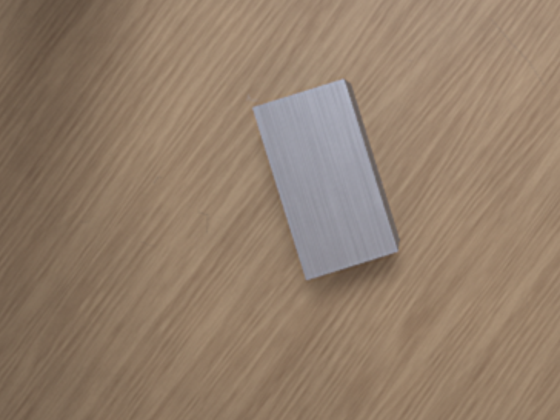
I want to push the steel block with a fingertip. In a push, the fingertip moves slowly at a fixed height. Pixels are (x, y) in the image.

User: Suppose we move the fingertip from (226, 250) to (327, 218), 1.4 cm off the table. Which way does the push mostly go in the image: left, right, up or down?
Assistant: right

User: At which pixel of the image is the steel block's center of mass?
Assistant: (329, 176)

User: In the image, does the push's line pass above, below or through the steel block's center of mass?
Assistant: Below it

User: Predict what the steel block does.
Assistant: It slides, and turns counterclockwise by about 25° (seen from above).
